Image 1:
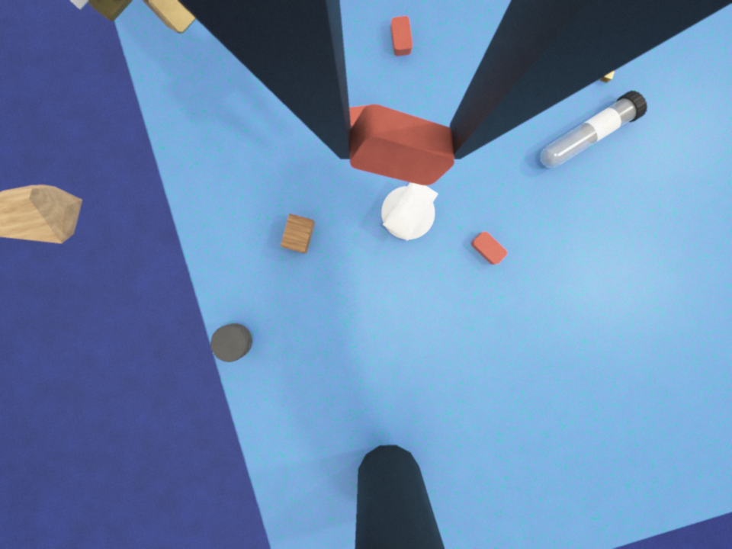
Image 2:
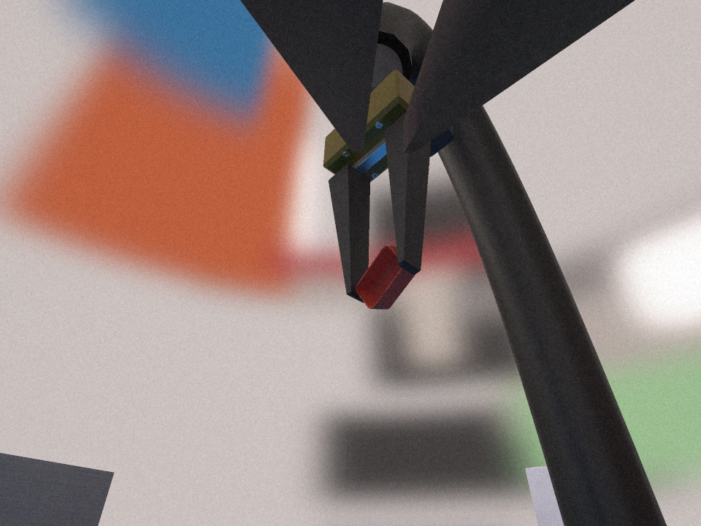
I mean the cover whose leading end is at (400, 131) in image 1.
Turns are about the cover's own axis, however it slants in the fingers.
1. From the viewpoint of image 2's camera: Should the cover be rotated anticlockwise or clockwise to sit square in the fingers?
Clockwise
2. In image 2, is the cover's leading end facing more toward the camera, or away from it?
Toward
